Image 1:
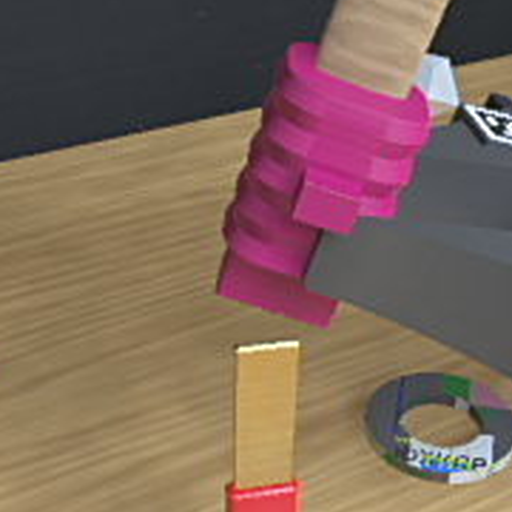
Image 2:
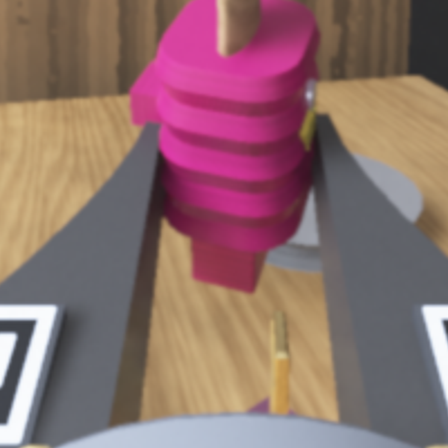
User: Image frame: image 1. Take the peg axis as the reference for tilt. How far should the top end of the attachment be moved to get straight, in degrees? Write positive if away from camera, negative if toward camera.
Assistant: -3°
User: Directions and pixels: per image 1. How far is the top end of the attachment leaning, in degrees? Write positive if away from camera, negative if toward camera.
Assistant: +3°
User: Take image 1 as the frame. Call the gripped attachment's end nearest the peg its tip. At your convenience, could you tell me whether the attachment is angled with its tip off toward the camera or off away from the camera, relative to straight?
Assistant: Toward
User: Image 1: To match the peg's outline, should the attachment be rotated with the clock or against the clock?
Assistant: against
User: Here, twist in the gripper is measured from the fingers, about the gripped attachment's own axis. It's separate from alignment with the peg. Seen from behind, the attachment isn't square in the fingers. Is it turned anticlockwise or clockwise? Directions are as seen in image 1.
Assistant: clockwise
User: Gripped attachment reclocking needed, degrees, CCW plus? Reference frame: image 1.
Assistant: +17°
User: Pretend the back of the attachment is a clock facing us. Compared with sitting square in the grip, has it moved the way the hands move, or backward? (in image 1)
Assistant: It has moved the way the hands move, 17°.
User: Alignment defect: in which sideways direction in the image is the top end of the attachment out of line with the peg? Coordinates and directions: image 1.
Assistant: Right
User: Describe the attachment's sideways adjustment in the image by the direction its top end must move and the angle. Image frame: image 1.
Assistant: Left, 17°
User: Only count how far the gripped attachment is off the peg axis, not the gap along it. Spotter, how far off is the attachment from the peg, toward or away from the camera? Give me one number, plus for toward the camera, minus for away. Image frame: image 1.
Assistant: +7.8 mm
